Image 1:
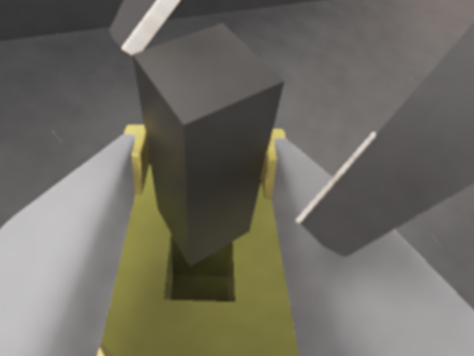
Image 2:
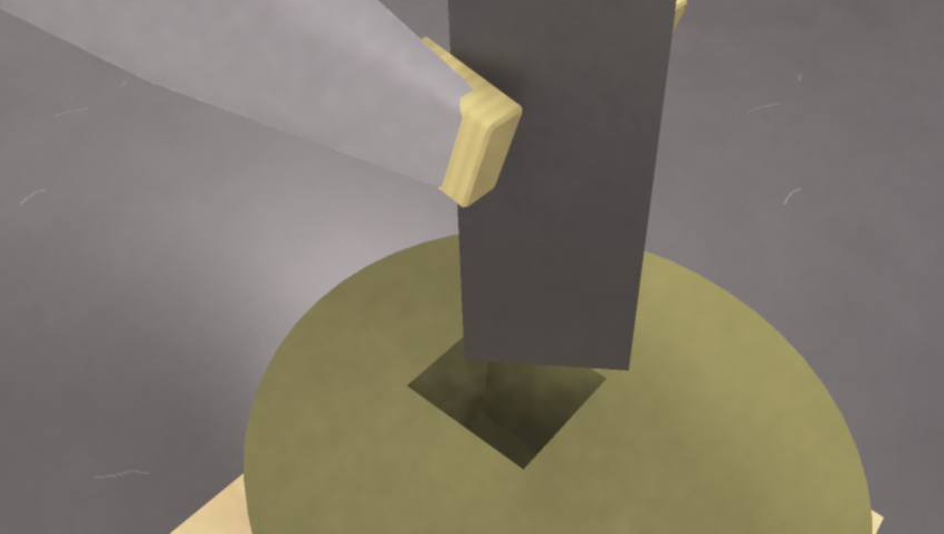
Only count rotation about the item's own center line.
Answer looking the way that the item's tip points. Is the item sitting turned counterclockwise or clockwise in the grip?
counterclockwise
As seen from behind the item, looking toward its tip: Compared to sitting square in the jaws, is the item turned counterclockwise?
yes
